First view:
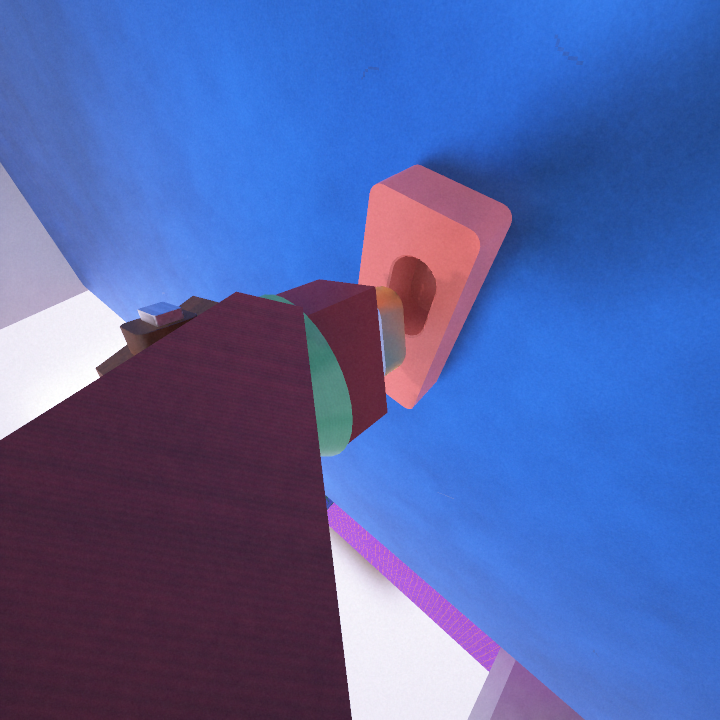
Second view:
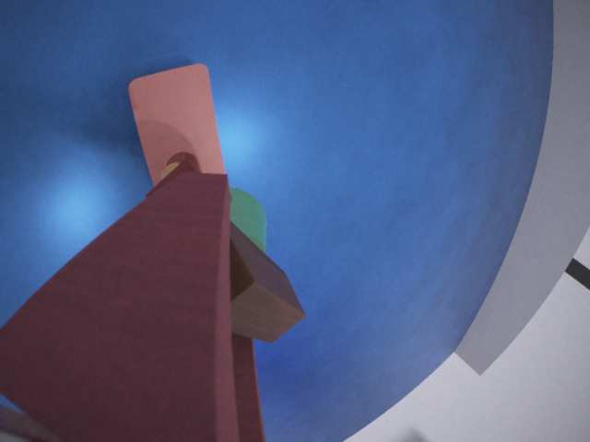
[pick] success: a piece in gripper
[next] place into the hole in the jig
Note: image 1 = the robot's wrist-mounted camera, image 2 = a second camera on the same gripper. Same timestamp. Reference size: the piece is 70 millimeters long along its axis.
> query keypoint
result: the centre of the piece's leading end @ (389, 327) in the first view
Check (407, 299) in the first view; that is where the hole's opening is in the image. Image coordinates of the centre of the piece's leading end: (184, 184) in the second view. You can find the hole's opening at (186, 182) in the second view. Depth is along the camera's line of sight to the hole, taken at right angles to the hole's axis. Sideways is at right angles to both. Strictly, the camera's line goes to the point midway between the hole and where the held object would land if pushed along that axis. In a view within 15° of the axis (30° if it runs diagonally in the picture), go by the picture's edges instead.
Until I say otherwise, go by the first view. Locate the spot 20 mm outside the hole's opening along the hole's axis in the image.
(365, 333)

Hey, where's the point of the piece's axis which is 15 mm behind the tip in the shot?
(355, 346)

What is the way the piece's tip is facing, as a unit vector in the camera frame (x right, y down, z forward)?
[0.67, -0.40, 0.63]

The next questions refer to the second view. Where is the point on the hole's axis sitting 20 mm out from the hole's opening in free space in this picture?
(194, 200)

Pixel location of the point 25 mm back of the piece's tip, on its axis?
(203, 218)

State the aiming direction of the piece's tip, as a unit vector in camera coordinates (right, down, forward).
[-0.55, -0.59, 0.60]

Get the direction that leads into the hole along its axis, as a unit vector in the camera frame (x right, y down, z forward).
[-0.49, -0.47, 0.74]

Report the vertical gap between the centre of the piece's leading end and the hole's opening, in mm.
10.0

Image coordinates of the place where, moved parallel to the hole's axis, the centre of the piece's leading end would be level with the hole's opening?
(181, 176)

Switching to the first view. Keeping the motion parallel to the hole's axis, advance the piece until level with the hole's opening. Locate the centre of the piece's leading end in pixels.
(408, 310)

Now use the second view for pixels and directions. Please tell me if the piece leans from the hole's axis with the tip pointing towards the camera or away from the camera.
Towards

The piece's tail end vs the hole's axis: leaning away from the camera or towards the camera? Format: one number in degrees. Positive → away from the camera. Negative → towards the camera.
+11

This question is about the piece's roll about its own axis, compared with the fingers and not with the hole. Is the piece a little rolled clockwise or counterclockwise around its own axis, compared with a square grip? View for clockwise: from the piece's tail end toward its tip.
Counterclockwise

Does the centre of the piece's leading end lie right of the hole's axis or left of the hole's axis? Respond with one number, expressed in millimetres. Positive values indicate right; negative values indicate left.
-0.9

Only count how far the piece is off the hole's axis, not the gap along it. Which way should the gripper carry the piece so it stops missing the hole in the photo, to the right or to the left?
It should carry it to the right.

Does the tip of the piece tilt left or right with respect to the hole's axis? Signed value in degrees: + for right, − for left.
-3

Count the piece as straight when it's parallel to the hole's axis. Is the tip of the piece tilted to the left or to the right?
The tip is tilted to the left.

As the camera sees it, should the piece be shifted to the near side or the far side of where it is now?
the far side

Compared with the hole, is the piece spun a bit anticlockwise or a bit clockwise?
anticlockwise

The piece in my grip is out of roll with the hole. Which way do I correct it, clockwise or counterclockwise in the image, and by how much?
Clockwise, by 26°.
